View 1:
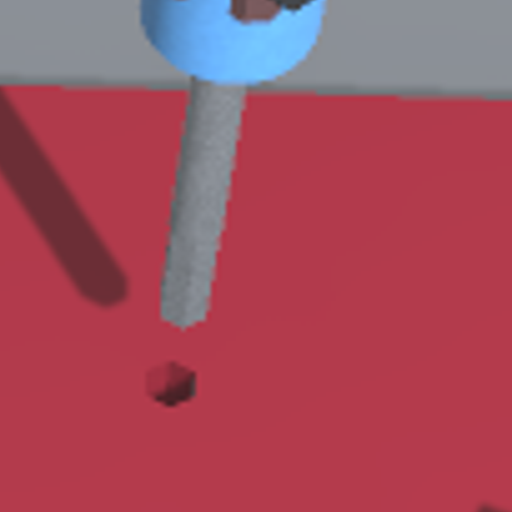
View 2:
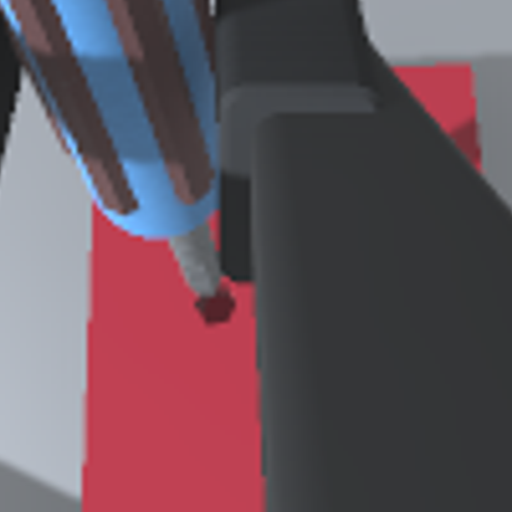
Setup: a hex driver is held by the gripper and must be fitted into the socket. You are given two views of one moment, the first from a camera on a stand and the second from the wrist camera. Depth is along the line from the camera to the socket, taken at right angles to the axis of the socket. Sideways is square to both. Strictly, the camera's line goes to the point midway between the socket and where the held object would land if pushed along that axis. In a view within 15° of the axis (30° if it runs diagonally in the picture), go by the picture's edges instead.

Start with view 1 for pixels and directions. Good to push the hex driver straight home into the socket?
Yes. It's lined up and straight, so guide it straight in.
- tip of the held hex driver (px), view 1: (182, 308)
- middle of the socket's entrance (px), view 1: (170, 383)
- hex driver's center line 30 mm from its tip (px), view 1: (225, 40)
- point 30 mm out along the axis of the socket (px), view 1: (209, 126)
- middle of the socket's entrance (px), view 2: (216, 303)
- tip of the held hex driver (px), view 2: (204, 275)
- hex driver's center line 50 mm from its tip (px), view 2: (132, 76)
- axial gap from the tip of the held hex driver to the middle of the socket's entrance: 9.3 mm
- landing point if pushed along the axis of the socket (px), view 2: (214, 303)
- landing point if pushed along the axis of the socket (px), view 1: (170, 385)
